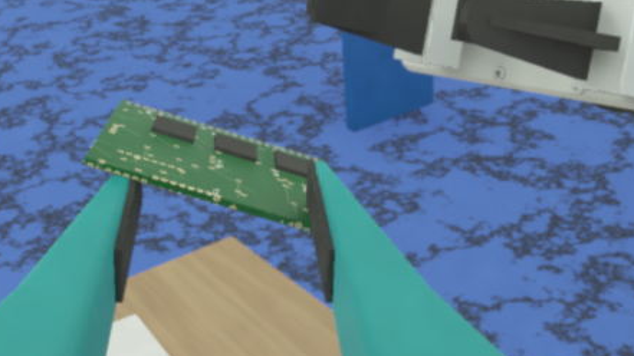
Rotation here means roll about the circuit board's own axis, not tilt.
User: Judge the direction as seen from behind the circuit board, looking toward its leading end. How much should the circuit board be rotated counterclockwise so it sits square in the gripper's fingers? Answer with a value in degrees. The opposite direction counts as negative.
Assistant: 17
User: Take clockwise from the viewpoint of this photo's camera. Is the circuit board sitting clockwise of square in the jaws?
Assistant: Yes
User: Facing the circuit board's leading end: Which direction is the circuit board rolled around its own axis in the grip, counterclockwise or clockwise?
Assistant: Counterclockwise
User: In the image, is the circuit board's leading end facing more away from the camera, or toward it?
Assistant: Away
